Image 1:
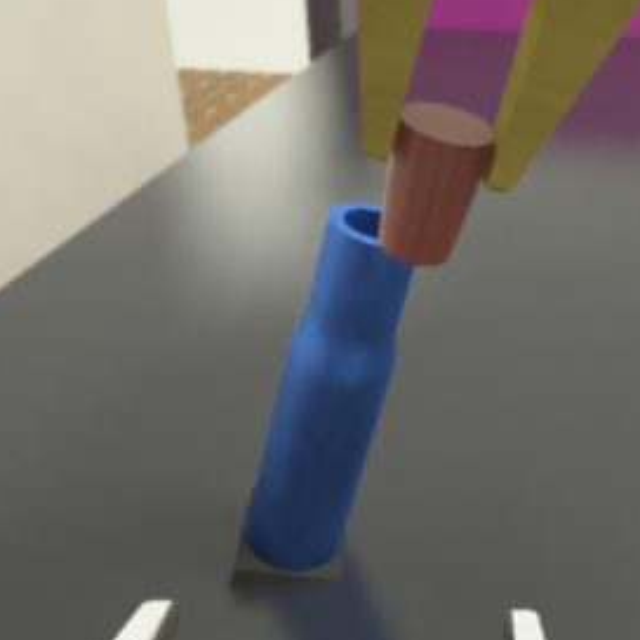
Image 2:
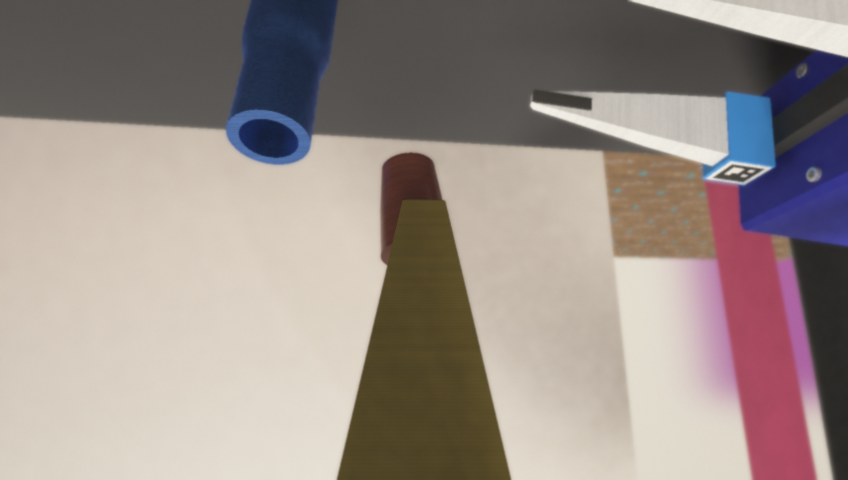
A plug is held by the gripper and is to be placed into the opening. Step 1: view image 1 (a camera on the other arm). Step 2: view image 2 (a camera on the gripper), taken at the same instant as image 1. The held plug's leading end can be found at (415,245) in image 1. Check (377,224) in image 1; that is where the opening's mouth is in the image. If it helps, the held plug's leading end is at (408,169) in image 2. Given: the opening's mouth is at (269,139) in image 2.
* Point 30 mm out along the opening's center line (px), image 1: (407,110)
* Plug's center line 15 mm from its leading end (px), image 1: (433,176)
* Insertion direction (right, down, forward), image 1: [-0.30, 0.87, 0.38]
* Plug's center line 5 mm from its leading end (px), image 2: (409,184)
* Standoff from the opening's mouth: 16 mm
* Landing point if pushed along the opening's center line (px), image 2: (408,124)
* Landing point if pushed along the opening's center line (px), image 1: (395,313)

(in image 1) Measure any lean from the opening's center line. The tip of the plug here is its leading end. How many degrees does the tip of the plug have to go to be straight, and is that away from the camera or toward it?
6°, toward the camera

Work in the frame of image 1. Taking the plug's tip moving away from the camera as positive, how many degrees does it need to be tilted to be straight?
-6°

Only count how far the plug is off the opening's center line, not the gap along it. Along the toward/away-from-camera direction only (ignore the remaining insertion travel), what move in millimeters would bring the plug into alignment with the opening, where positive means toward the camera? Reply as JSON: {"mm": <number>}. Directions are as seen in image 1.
{"mm": -40}

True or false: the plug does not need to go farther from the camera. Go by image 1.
False

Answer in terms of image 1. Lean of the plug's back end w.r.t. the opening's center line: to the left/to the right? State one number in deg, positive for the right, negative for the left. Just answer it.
-1

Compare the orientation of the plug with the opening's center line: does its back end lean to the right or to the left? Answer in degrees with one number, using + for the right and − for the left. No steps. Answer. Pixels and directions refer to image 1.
-1
